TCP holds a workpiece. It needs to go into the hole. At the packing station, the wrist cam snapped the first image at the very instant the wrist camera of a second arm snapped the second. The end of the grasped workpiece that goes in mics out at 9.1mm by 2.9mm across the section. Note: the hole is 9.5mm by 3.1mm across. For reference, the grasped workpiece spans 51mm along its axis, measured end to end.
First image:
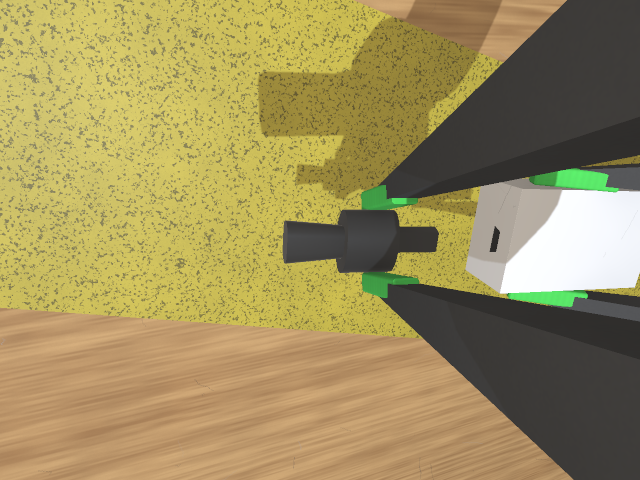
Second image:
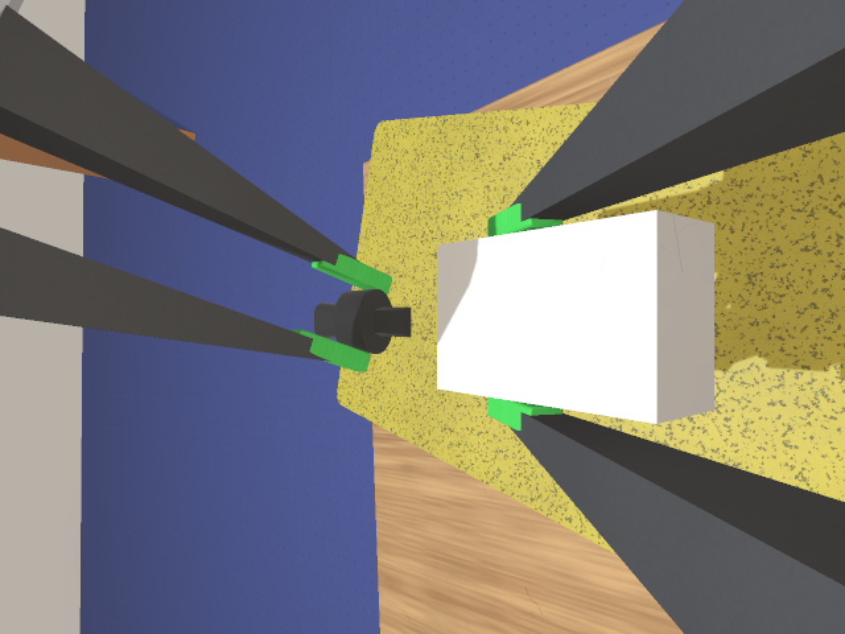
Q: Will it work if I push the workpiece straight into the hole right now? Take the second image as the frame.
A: Yes. It's lined up and straight, so slide it straight in.
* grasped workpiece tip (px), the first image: (435, 240)
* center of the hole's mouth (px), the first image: (495, 240)
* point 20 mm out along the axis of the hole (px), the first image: (443, 241)
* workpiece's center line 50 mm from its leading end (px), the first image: (287, 242)
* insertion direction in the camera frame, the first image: [0.97, -0.01, 0.23]
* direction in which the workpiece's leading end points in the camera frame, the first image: [0.97, -0.01, 0.23]
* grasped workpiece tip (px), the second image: (407, 322)
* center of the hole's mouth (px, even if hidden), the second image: (459, 323)
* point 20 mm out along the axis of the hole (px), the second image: (413, 322)
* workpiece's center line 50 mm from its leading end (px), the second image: (325, 320)
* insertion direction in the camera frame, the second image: [0.62, 0.00, -0.78]
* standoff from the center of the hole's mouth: 23 mm
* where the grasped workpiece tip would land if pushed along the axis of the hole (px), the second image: (459, 322)
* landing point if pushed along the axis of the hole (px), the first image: (495, 240)
